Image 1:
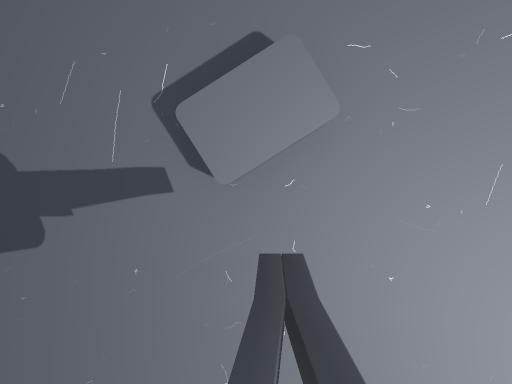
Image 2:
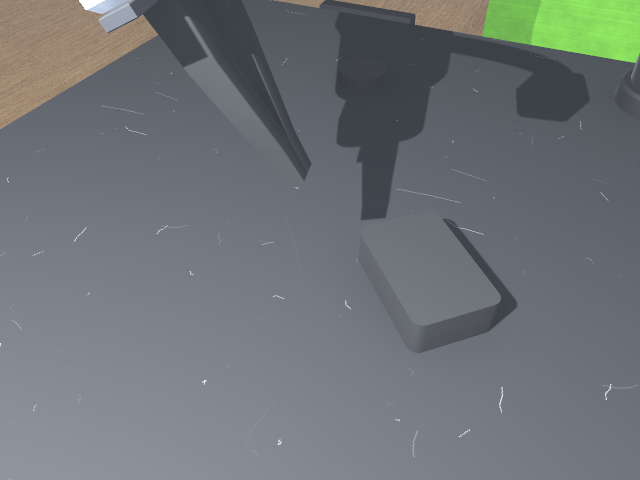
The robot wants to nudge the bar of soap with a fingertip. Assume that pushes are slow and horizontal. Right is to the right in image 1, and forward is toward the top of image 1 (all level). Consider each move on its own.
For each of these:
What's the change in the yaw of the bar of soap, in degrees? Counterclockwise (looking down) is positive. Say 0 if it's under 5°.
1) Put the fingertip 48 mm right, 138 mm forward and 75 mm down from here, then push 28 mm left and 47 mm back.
-16
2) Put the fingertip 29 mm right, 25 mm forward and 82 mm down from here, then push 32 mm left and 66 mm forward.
19
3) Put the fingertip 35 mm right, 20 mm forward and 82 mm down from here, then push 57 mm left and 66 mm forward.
-33
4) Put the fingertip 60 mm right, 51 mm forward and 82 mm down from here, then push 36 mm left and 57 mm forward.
35
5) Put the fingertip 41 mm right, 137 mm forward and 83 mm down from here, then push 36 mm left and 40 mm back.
0
